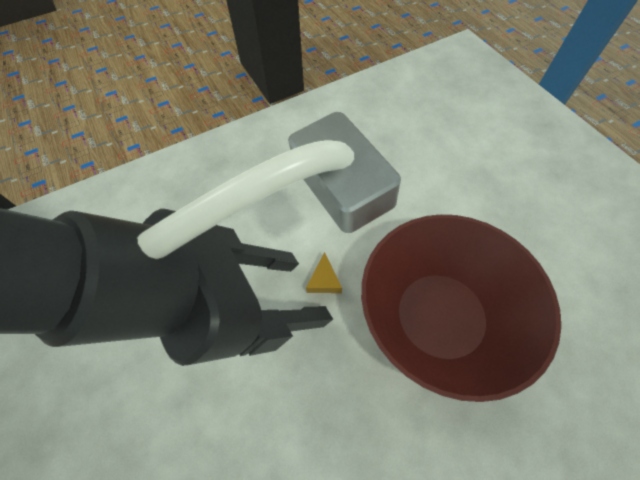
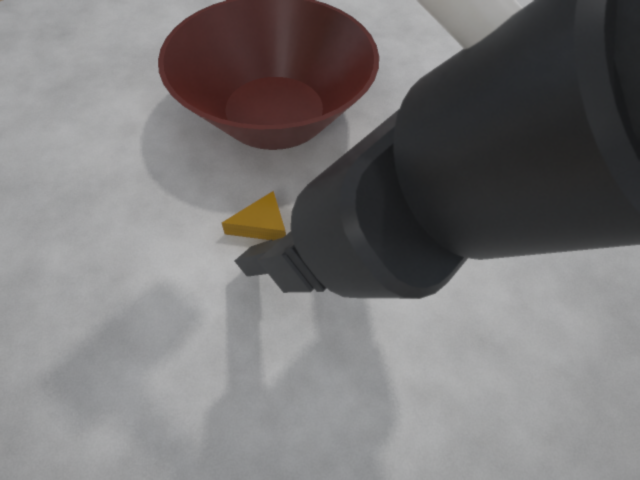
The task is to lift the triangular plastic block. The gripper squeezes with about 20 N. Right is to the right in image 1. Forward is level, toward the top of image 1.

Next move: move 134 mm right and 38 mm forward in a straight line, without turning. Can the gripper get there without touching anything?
No
